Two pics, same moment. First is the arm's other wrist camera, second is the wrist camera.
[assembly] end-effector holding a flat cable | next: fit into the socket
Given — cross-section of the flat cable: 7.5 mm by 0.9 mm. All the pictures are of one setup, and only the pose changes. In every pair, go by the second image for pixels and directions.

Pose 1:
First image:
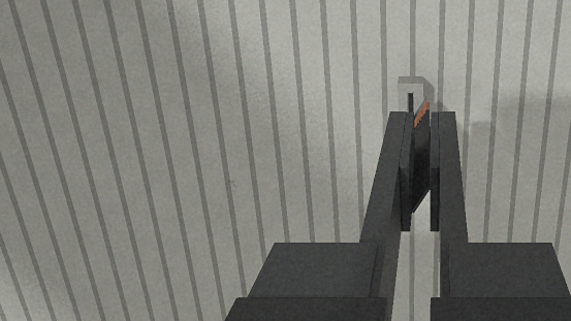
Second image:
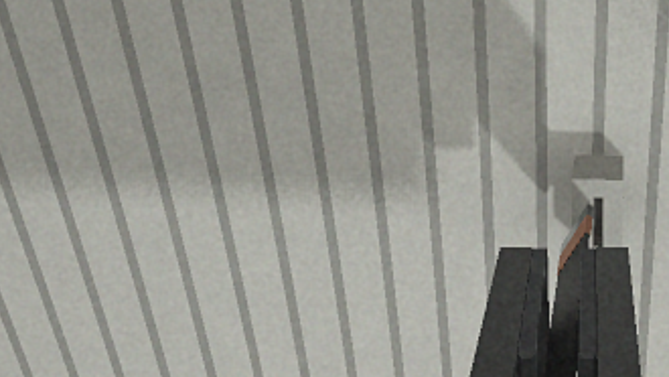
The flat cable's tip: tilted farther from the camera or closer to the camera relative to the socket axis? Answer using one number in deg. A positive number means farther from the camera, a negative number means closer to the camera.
+3.9
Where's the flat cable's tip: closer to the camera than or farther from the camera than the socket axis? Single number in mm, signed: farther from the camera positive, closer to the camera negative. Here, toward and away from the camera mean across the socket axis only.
+0.3

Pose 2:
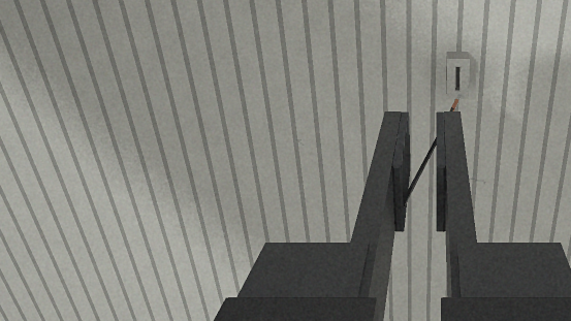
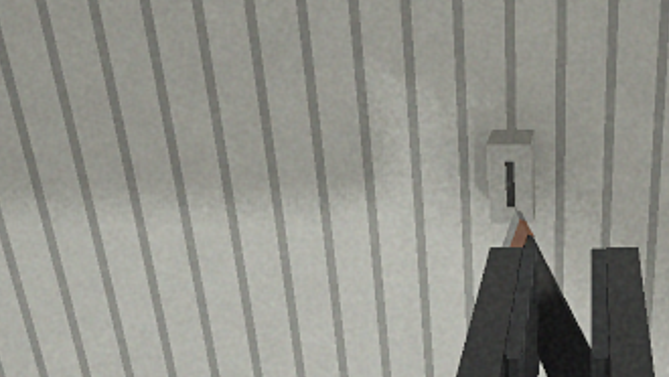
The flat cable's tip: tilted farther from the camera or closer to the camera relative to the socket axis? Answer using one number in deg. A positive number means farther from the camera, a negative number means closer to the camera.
+4.6
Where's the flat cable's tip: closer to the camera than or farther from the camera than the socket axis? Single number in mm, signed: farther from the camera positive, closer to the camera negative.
-0.5
